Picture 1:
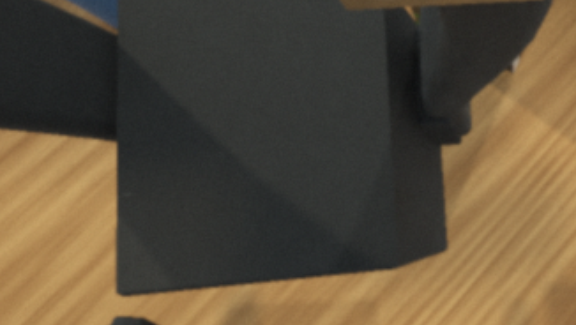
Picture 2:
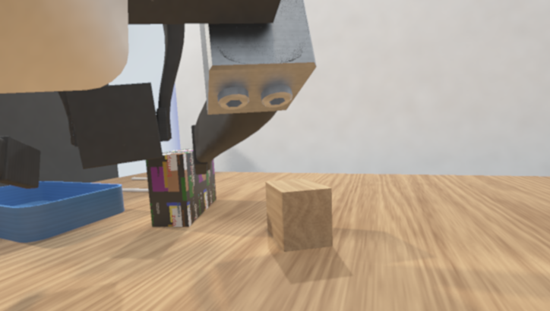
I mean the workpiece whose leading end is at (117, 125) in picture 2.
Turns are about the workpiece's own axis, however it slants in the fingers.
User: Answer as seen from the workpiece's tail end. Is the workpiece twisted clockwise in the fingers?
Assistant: yes

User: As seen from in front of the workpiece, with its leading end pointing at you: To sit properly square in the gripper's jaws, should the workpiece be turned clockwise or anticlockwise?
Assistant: clockwise

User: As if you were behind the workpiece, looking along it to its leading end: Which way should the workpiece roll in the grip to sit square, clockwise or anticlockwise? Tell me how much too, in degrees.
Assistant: anticlockwise, 4.0°
